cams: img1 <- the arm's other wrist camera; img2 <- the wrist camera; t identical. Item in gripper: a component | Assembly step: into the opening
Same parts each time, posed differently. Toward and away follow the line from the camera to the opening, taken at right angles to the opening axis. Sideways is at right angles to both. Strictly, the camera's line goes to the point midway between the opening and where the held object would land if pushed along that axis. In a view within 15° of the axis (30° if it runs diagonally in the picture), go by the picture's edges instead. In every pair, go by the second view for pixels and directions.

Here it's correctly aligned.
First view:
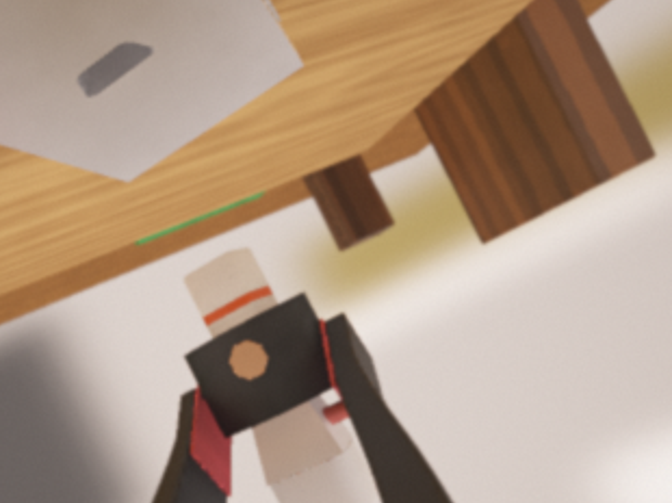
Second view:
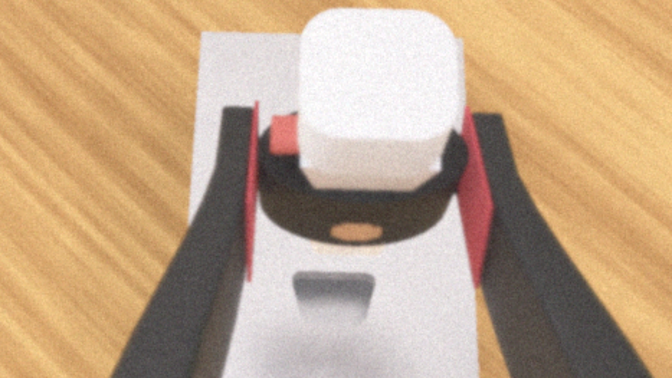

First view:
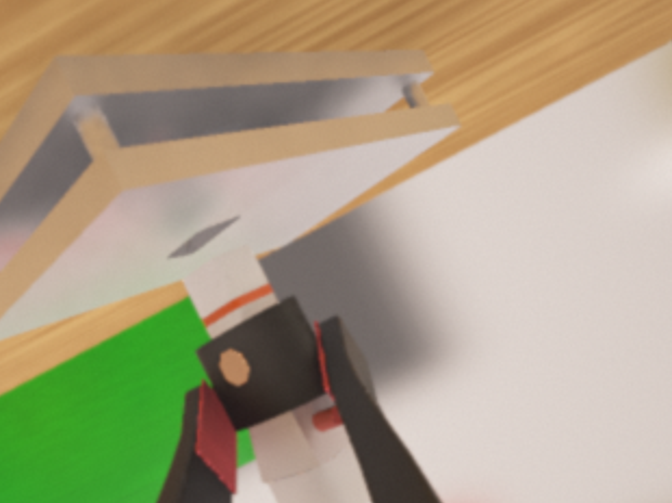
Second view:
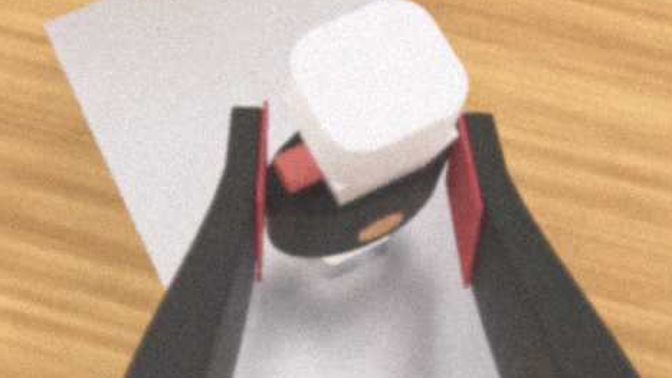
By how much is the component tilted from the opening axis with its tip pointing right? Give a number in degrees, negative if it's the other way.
0.0
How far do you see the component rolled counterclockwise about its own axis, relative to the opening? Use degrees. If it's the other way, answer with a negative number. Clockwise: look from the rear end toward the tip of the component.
0.0
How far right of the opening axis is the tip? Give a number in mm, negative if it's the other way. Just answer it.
0.1
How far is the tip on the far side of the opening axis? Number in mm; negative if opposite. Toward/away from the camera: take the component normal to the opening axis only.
-0.3

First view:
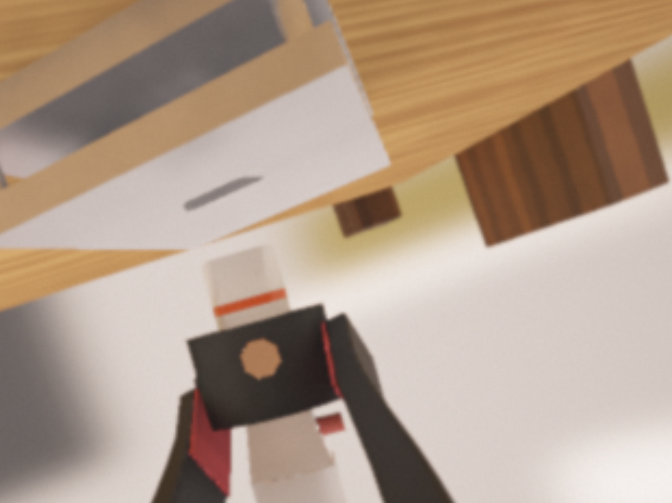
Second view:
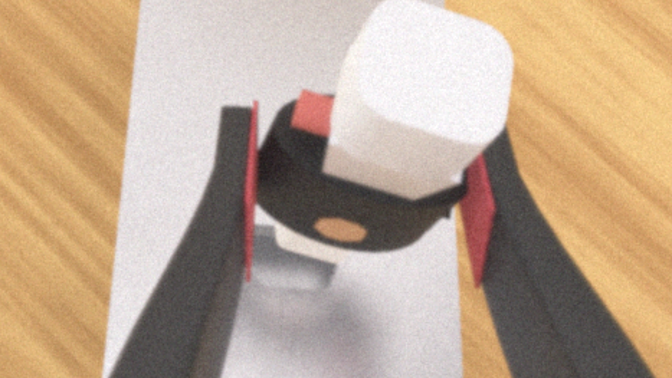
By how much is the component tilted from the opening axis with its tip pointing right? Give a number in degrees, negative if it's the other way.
-4.9
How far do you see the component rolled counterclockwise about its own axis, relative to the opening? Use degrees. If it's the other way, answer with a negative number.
-11.0
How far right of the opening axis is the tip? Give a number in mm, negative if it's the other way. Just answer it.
1.3
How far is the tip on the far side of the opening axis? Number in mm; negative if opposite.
1.2
